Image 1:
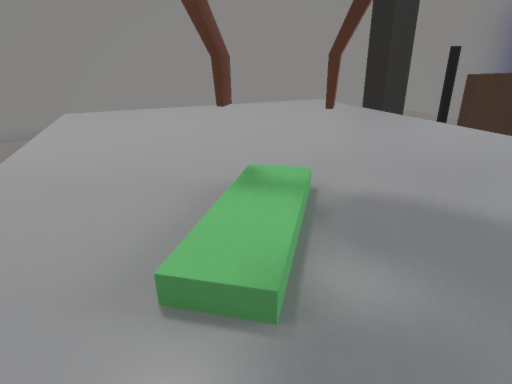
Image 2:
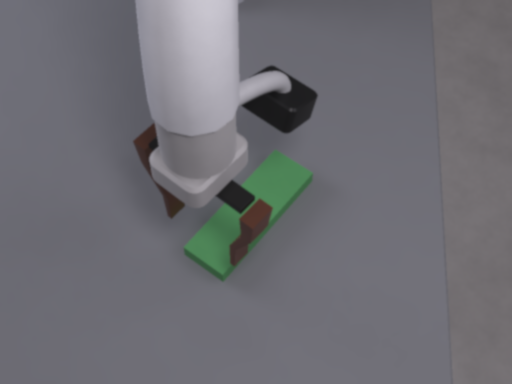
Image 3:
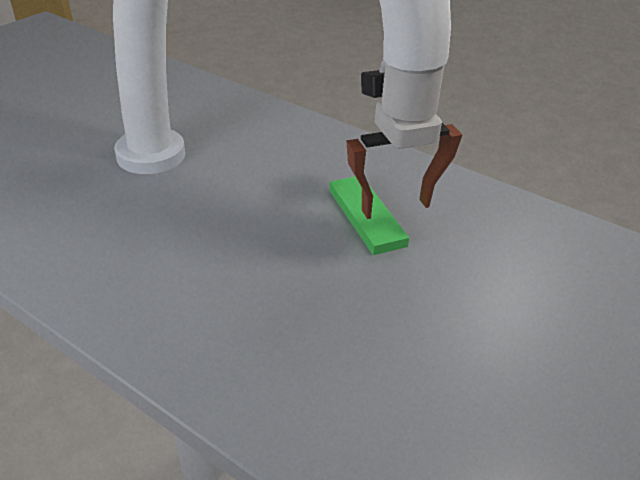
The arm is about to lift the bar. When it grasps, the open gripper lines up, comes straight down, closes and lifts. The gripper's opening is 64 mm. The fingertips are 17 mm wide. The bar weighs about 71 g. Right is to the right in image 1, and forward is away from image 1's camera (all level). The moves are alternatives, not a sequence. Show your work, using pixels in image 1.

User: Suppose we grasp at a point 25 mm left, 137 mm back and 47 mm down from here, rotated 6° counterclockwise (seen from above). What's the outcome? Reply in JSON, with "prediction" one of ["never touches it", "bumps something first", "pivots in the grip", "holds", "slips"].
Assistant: Open fingertips: [117, 315] and [322, 342]
Their height above the table: 8 mm
Way in: clear.
Between the pads: nothing. They close 4 mm to the side of it.
Answer: {"prediction": "never touches it"}

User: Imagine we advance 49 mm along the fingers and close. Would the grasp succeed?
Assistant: Open fingertips: [230, 175] and [321, 182]
Their height above the table: 6 mm
Way in: clear.
The fingers overlap it by 8 mm from their tips.
Width at the pads: 44 mm
Once gripped, the pads press on it head-on.
Weight: about 71 g
Center of mass: [258, 215], 61 mm horizontally from the middle of where it's gripped
The pads can hold that.
Answer: Yes.

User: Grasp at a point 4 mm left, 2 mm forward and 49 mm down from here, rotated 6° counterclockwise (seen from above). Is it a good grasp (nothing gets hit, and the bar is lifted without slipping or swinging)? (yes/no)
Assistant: Open fingertips: [224, 176] and [315, 180]
Their height above the table: 6 mm
Way in: clear.
The fingers overlap it by 8 mm from their tips.
Width at the pads: 43 mm
Once gripped, the pads press on it head-on.
Weight: about 71 g
Center of mass: [258, 215], 61 mm horizontally from the middle of where it's gripped
The pads can hold that.
Answer: yes

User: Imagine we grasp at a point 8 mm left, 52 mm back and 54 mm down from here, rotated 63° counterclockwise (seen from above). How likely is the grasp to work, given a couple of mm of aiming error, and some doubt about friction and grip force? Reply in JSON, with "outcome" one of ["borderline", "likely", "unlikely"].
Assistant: Open fingertips: [220, 241] and [299, 201]
Their height above the table: 1 mm
Way in: a finger hits the bar at [203, 217].
Answer: {"outcome": "unlikely"}

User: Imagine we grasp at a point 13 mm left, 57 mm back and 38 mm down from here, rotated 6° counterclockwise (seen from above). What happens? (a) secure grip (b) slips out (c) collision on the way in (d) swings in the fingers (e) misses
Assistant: Open fingertips: [195, 193] and [318, 199]
Their height above the table: 17 mm
Way in: clear.
Between the pads: nothing. They close 3 mm short of it.
Answer: e
